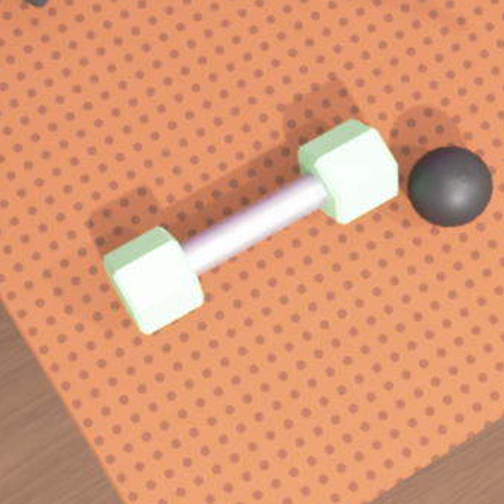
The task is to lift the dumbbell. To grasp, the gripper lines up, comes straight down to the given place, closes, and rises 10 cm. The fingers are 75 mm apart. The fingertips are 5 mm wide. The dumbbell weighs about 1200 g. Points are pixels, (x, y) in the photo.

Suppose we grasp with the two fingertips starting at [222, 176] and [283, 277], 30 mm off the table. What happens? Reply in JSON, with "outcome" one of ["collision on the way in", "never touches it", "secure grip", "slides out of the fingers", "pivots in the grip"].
{"outcome": "slides out of the fingers"}
